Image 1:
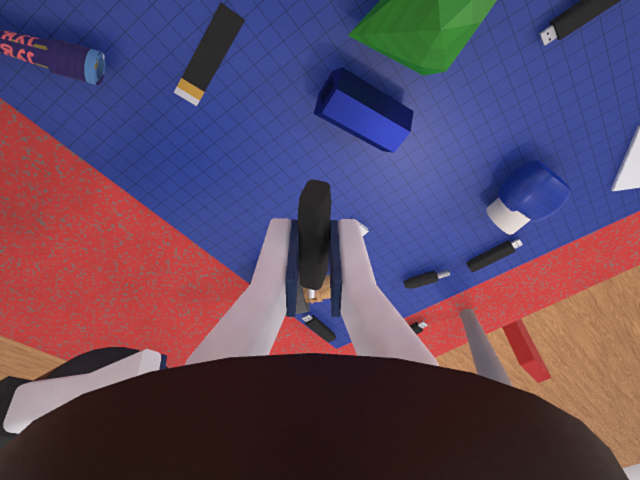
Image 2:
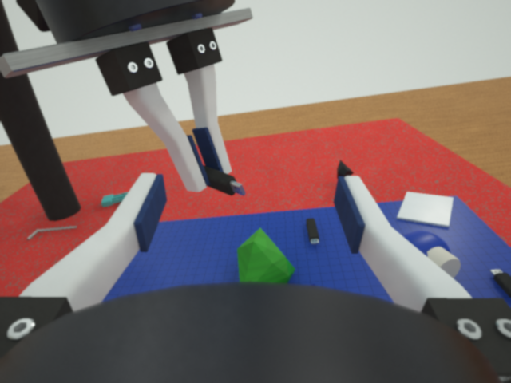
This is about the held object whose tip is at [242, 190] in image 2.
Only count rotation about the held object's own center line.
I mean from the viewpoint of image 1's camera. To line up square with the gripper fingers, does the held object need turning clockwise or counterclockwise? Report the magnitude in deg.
17 degrees counterclockwise
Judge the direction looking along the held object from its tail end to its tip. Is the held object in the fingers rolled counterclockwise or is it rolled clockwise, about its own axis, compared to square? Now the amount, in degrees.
17 degrees clockwise
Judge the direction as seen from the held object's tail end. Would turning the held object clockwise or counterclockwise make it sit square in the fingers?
Counterclockwise
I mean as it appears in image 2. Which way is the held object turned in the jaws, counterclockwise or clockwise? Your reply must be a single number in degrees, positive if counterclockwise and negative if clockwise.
17
